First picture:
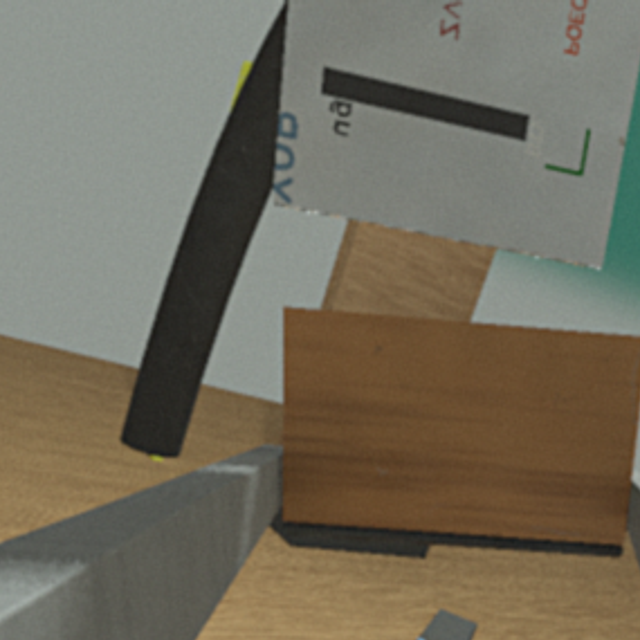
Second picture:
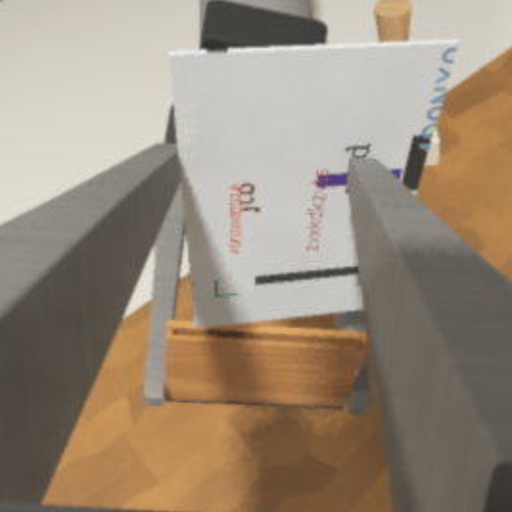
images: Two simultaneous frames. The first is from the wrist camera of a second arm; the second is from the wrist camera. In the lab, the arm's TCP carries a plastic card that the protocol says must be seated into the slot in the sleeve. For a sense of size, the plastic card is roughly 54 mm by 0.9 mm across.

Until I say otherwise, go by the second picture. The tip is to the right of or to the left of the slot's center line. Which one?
right
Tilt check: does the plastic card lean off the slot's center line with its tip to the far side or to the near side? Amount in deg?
far side, 1.2°
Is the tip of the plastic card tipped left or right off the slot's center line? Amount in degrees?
right, 4.8°
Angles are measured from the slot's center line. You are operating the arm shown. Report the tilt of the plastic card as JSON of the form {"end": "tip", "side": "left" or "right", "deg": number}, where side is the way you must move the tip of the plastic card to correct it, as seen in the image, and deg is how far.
{"end": "tip", "side": "left", "deg": 4.8}
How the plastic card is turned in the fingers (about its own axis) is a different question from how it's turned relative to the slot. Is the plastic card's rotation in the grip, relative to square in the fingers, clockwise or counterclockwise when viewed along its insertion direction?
Counterclockwise
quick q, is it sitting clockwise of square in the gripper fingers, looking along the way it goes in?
no
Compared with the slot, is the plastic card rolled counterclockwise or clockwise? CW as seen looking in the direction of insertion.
counterclockwise
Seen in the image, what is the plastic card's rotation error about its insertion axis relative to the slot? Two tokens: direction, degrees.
anticlockwise 8.5
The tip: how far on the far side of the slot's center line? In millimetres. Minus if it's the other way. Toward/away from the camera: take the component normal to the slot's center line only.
-1
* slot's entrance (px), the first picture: (468, 321)
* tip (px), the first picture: (444, 238)
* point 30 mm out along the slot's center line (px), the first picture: (480, 122)
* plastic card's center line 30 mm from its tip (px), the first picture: (472, 32)
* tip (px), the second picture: (291, 316)
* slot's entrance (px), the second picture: (269, 335)
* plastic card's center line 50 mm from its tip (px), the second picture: (304, 188)
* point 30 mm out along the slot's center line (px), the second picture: (282, 272)
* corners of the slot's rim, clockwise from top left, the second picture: (174, 326), (360, 337), (361, 344), (173, 333)
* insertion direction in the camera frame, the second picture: [-0.15, 0.67, 0.73]
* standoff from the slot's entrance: 13 mm
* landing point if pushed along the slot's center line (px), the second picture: (285, 341)
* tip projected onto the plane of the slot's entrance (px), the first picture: (440, 319)
